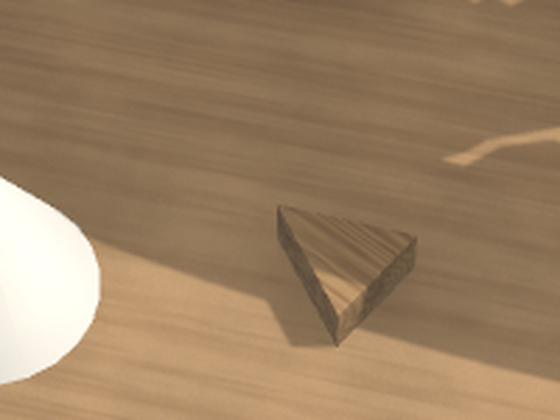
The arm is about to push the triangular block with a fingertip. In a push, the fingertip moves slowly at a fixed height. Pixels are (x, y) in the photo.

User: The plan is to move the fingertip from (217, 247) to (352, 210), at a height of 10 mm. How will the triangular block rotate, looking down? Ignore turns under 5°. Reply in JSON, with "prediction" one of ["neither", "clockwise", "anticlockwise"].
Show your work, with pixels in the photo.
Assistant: In the photo, it goes mostly right.
The center of mass is at (343, 267).
The push's line passes above the center of mass.
Pushing right, above the center of mass, turns it clockwise.
Answer: {"prediction": "clockwise"}
